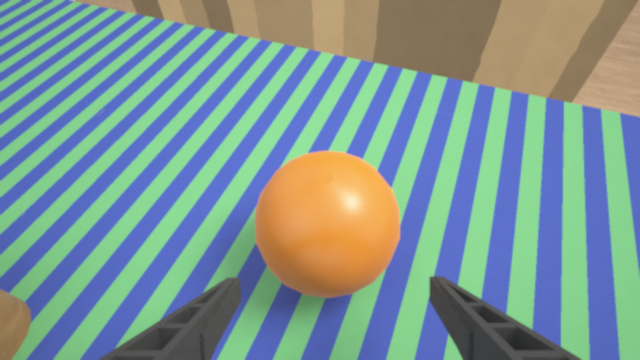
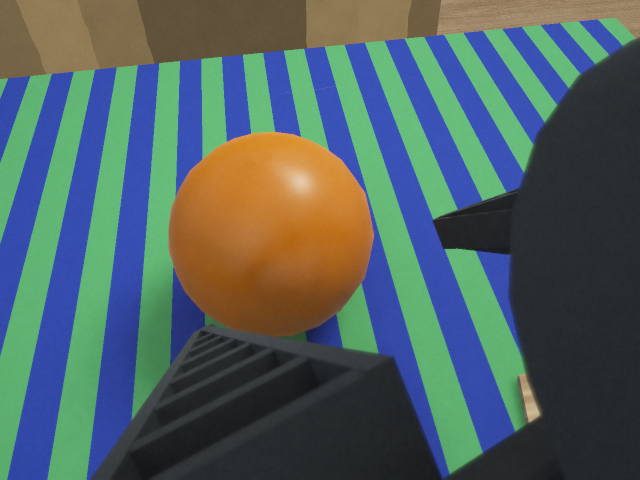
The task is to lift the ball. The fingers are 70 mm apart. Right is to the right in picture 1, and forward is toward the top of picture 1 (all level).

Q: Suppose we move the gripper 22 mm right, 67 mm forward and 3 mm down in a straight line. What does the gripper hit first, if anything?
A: The ball
